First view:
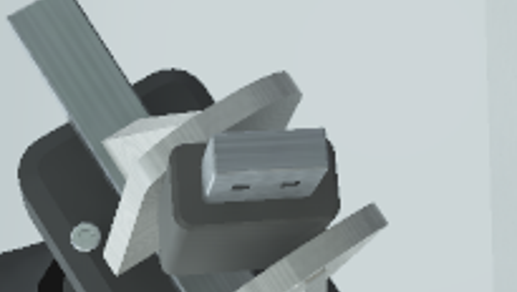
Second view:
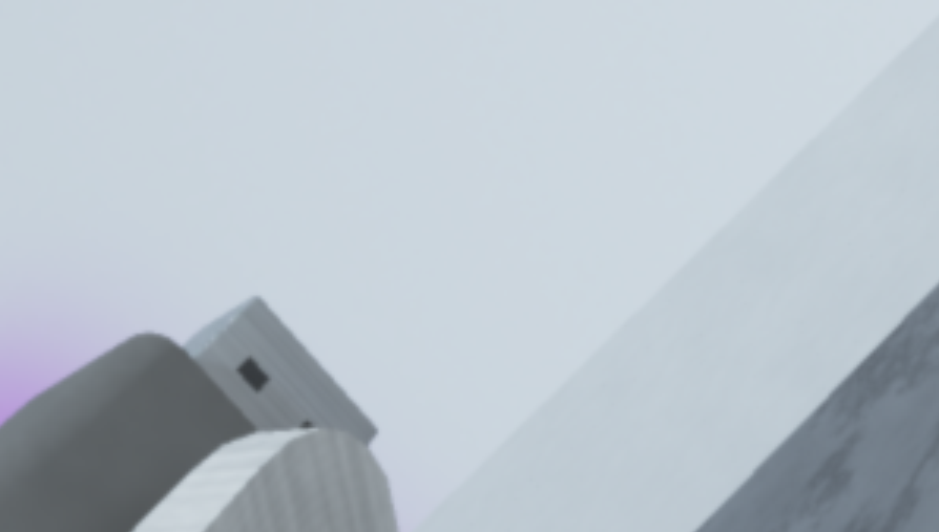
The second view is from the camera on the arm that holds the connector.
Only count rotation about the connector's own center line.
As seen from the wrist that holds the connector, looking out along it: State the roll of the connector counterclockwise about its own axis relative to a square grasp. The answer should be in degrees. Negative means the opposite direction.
29
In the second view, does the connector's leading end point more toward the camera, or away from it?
Away
